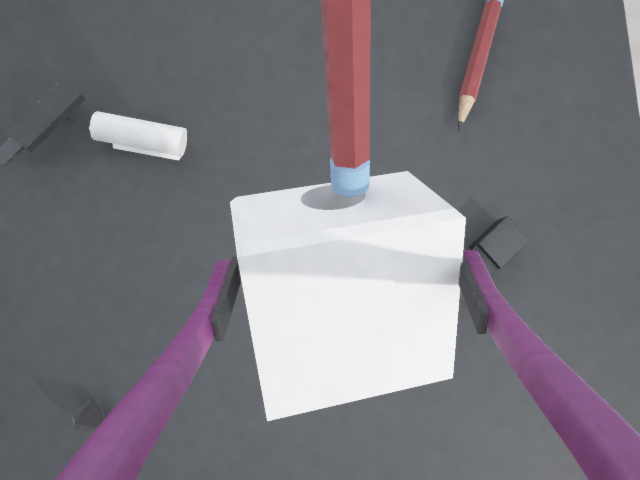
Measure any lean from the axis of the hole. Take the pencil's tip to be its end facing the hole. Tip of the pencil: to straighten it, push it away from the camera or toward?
Toward
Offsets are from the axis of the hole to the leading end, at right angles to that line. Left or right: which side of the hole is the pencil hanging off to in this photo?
right
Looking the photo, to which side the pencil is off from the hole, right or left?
Right
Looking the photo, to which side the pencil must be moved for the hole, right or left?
Left
